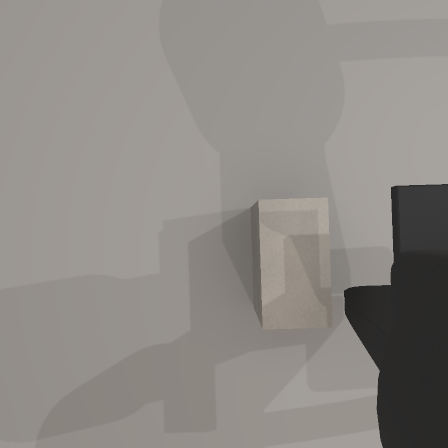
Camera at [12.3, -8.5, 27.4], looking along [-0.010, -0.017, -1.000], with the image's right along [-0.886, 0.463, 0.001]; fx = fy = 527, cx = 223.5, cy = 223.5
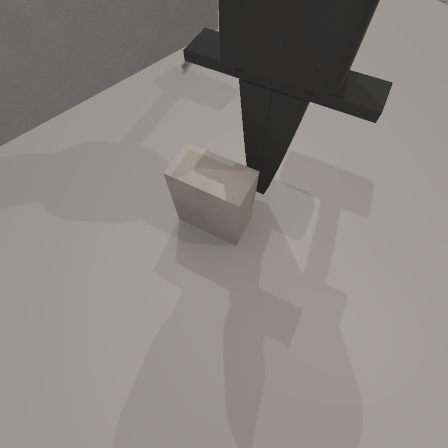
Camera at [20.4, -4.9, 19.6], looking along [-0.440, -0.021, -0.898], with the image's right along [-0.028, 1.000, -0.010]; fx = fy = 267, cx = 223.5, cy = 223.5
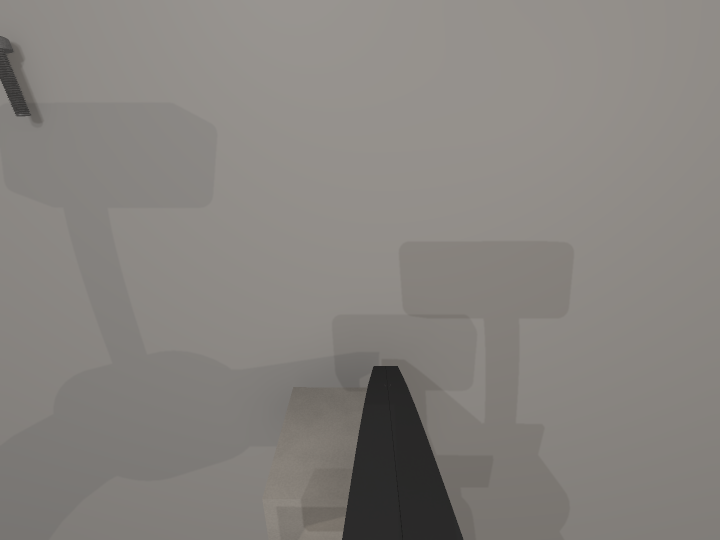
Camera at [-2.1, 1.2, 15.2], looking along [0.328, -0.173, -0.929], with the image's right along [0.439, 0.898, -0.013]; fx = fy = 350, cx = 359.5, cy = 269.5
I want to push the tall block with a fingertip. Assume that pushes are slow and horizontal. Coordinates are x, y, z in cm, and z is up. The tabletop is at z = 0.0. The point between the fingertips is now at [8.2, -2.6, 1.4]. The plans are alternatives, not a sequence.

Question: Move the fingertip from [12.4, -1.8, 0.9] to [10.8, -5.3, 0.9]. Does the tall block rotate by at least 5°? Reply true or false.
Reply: false

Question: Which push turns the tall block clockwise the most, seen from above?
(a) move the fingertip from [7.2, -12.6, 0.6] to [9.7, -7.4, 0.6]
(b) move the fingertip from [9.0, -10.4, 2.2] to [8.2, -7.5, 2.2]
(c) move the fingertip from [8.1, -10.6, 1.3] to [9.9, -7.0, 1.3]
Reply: (b)

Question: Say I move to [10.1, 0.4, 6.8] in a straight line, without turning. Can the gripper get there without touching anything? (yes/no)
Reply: yes

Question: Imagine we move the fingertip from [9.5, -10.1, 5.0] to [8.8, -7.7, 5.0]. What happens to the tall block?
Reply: It slides, and turns clockwise by about 15° (seen from above).
